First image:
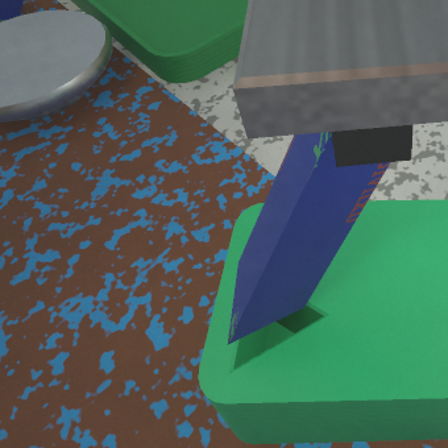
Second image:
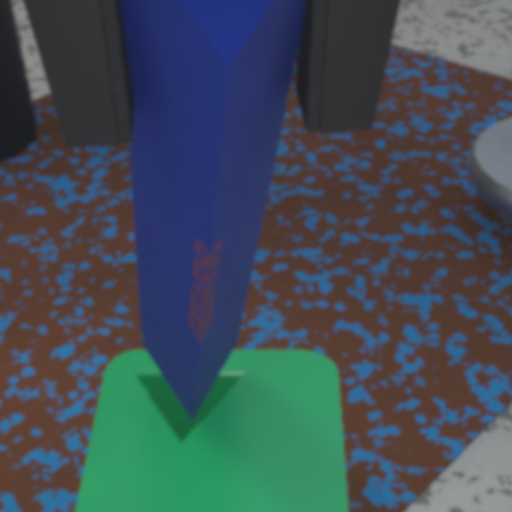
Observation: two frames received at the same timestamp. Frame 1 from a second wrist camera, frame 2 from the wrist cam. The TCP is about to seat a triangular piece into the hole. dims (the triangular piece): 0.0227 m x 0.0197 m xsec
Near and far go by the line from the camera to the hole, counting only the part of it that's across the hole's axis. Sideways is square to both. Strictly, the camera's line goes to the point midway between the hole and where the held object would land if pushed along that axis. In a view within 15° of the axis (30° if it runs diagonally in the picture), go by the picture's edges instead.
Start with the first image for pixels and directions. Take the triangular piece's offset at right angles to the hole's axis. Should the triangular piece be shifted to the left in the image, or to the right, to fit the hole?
It should be shifted to the right.
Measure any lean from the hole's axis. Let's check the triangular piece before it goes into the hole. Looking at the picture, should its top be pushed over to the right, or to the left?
Left
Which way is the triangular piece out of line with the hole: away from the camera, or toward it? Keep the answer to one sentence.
It is out of line away from the camera.
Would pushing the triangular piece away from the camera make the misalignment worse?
Yes
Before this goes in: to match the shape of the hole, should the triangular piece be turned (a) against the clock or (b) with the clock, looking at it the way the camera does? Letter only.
b
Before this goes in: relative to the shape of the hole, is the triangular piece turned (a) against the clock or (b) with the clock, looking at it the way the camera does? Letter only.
a
